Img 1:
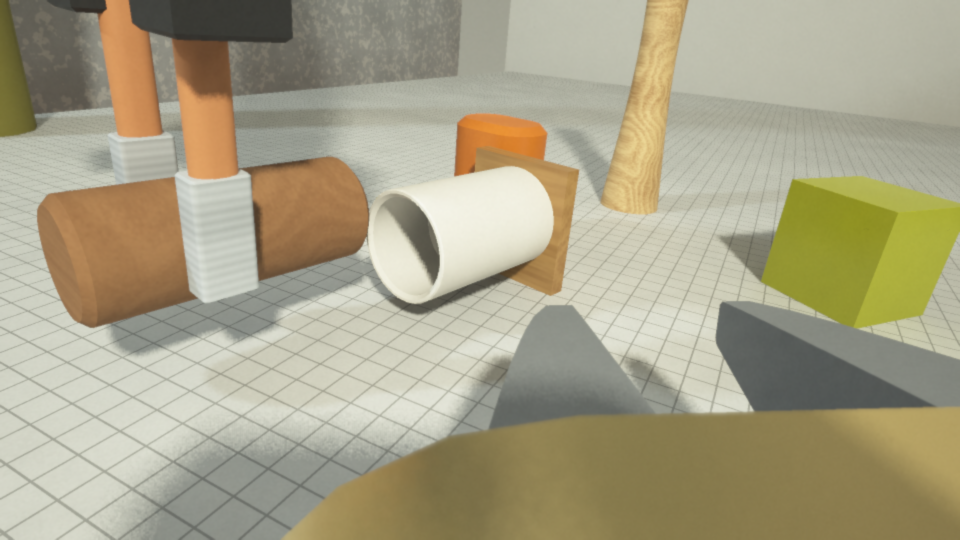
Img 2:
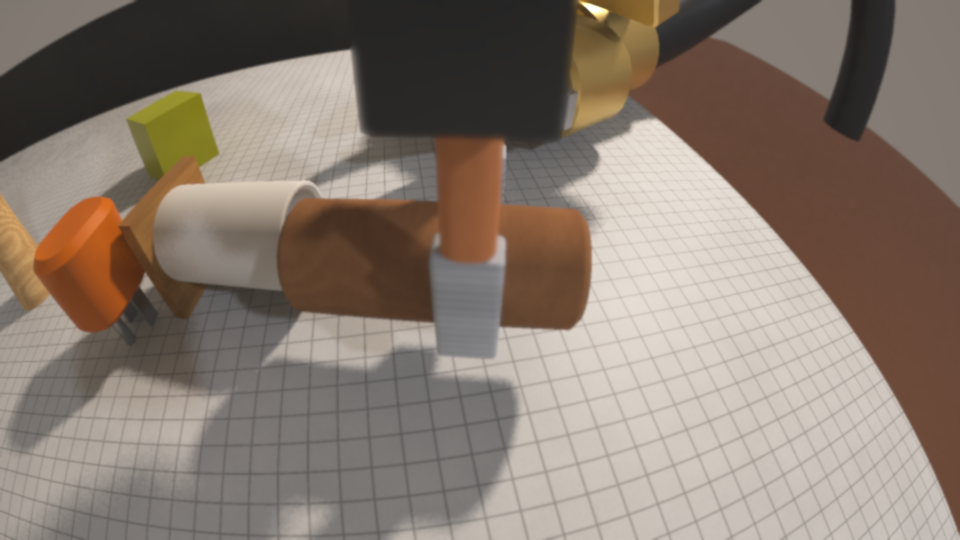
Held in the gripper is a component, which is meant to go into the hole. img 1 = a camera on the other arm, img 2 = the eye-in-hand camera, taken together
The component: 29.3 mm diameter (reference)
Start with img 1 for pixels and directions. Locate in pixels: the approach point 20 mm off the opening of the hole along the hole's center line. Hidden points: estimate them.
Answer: (344, 264)
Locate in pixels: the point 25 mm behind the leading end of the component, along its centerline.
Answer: (263, 222)
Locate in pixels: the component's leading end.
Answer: (342, 205)
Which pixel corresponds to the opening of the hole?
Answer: (401, 247)
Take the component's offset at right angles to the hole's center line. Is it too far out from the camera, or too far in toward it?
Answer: Too far out from the camera, 12.3 mm.
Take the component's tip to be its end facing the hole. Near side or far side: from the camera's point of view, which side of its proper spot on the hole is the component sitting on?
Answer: Far side
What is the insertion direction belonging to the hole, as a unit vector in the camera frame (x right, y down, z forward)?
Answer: [0.67, -0.25, 0.70]
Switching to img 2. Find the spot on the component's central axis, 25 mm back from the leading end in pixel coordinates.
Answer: (391, 259)
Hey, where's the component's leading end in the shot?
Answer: (300, 254)
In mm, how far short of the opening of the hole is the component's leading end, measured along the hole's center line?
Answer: 7.7 mm
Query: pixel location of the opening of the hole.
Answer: (307, 236)
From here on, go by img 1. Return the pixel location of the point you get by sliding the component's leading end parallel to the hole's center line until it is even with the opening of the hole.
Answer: (363, 201)
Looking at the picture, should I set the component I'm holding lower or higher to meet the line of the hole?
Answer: lower
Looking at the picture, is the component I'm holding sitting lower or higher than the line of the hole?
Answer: higher
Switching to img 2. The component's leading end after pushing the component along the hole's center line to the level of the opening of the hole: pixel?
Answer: (275, 253)
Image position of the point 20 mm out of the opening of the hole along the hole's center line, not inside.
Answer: (367, 238)
